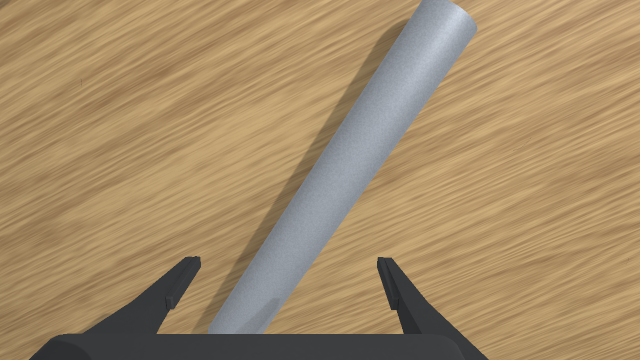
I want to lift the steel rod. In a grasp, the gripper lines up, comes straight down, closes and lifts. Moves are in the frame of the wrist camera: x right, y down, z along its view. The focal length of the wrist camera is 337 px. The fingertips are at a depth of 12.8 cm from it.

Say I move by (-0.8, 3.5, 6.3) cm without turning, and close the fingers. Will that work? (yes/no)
no

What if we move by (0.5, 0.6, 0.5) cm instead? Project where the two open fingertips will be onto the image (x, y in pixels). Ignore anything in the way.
(217, 273) and (386, 274)

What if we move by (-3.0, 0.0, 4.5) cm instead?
(174, 239) and (304, 240)
